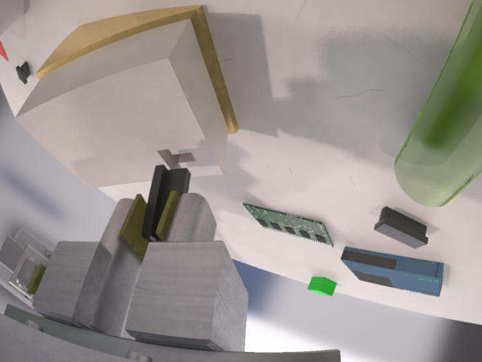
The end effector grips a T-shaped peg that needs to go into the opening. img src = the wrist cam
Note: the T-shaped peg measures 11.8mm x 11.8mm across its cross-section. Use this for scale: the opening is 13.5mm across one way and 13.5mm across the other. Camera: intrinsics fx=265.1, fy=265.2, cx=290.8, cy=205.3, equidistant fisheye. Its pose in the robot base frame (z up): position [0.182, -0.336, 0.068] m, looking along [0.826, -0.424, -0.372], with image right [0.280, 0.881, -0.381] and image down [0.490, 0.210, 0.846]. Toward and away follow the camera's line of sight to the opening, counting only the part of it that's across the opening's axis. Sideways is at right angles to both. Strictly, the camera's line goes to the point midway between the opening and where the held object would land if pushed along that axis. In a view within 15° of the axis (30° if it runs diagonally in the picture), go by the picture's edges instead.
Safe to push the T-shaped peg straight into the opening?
Yes. It's lined up and straight, so guide it straight in.
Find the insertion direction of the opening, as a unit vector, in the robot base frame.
[-0.10, -0.40, -0.91]
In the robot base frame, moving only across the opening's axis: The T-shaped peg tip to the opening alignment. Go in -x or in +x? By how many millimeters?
0 mm
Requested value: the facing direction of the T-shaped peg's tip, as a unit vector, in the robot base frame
[-0.10, -0.40, -0.91]
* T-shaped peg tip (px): [175, 170]
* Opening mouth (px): [178, 158]
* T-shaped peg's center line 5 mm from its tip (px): [173, 182]
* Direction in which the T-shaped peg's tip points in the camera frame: [-0.04, -0.91, 0.42]
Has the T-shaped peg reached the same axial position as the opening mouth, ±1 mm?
No
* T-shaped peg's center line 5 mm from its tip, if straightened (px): [173, 182]
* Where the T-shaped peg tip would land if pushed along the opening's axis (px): [178, 158]
